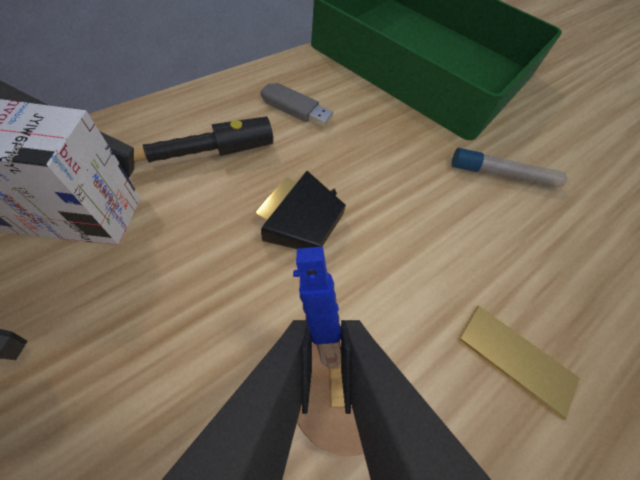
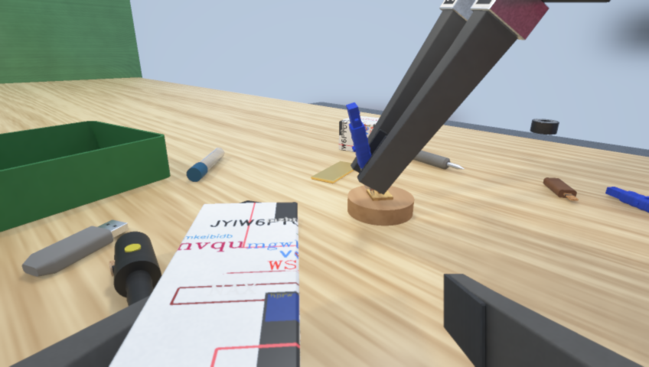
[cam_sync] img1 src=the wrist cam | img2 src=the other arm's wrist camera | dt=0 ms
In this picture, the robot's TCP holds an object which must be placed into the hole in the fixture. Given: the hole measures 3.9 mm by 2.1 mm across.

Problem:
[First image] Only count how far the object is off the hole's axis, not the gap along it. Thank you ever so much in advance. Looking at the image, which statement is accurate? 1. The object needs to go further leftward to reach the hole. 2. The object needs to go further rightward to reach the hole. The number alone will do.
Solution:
2
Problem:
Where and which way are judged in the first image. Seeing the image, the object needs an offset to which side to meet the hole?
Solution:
The right
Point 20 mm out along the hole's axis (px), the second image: [381, 163]
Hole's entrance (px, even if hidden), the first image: [350, 386]
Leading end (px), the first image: [333, 366]
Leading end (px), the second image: [372, 193]
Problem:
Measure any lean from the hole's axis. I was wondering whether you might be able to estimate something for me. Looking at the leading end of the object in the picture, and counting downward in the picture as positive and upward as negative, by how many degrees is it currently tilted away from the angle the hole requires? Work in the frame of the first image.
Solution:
+17°
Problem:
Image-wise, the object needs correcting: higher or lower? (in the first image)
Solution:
Lower
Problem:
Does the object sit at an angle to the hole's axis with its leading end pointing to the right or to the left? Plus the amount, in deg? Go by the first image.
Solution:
12 degrees right
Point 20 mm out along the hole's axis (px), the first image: [360, 379]
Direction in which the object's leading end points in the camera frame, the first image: [0.11, 0.74, 0.66]
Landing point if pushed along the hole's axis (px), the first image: [332, 367]
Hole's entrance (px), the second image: [379, 192]
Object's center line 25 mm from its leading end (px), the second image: [365, 161]
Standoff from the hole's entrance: 2.3 mm
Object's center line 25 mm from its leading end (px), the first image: [325, 331]
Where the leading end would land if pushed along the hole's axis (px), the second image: [372, 197]
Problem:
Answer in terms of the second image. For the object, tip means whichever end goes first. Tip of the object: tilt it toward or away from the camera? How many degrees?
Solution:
Toward, 17°
